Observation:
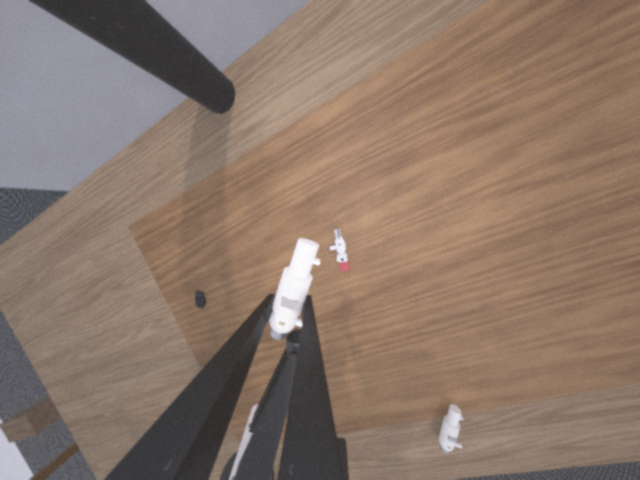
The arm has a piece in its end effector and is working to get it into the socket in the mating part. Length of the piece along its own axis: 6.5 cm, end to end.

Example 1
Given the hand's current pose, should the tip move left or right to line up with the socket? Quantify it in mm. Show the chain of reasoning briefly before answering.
Tip at (278, 334), socket at (297, 336)
Gap along the axis ≈ 2.4 mm
Pushed straight in, it lands at (278, 337)
Its miss has a component of 19.6 px left
Scale that way ≈ 1.55 px/mm
Offset = 19.6 / 1.55 = 12.6 mm
=> 12.6 mm right
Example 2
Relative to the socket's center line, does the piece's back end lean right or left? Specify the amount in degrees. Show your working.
Tip at (278, 334)
50 mm back along its center line: (301, 265)
If it were straight, that would be at (271, 261)
The difference has a component of 29.0 px right
At about 1.69 px/mm, that's 29.0 / 1.69 = 17.2 mm
Its back end leans asin(17.2 / 50) = 20° that way, so its tip points left
=> 20° right
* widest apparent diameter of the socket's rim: 19 px
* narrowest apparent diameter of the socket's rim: 12 px
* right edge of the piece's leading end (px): (285, 335)
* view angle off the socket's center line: 52°
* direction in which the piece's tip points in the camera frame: [-0.32, 0.92, 0.21]
